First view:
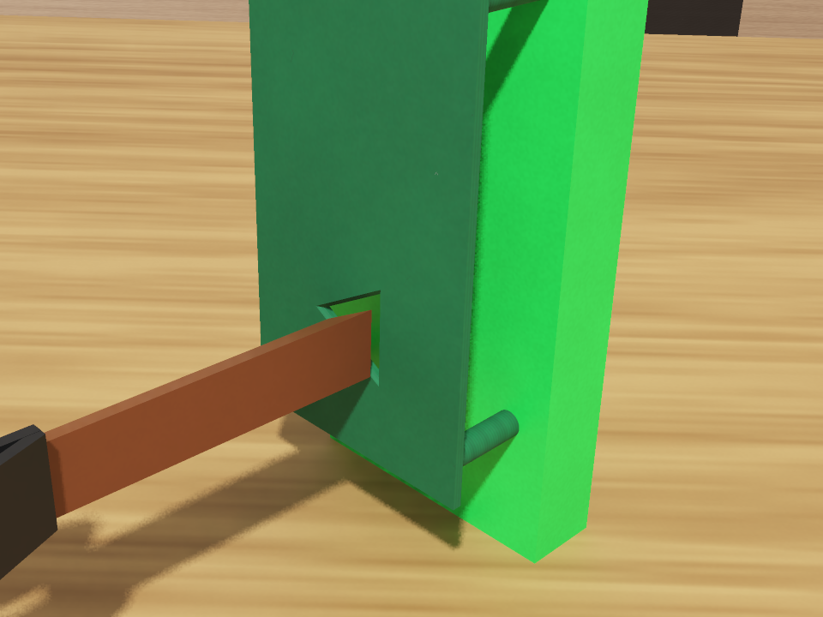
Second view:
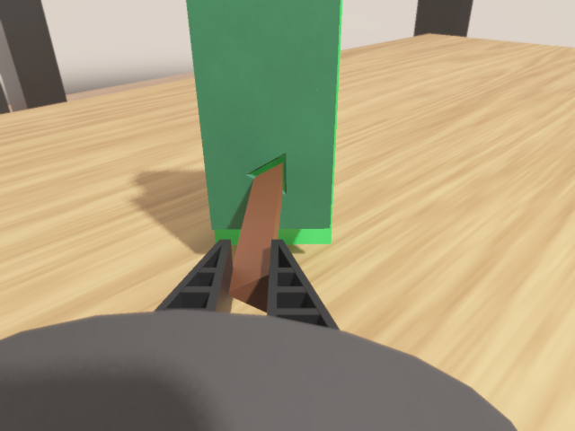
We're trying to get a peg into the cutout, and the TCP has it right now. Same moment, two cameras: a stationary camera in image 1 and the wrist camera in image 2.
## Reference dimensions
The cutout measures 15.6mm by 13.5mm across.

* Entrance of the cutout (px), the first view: [357, 327]
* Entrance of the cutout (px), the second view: [272, 174]
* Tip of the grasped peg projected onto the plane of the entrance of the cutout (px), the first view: [358, 334]
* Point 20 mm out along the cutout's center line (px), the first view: [262, 370]
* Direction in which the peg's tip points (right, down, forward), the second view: [0.04, -0.49, 0.87]
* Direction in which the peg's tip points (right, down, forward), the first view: [0.73, -0.30, 0.61]
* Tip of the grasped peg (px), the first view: [356, 335]
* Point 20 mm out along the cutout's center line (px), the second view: [270, 198]
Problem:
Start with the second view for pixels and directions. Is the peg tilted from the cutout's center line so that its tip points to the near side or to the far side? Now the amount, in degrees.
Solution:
0°
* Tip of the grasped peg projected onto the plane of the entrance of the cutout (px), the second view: [273, 177]
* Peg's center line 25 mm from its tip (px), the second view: [268, 209]
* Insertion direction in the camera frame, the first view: [0.70, -0.32, 0.64]
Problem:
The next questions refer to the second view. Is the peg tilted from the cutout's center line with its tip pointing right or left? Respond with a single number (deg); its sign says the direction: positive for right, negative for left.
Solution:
+2
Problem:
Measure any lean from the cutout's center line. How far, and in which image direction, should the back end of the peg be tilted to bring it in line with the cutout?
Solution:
2° to the right
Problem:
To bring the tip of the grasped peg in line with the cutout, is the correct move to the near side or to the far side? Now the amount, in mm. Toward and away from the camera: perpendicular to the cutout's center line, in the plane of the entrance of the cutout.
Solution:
1.1 mm to the near side
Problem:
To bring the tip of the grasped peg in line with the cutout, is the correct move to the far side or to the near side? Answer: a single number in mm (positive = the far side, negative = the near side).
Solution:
-1.1
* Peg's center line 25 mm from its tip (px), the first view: [231, 387]
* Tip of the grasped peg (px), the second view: [273, 177]
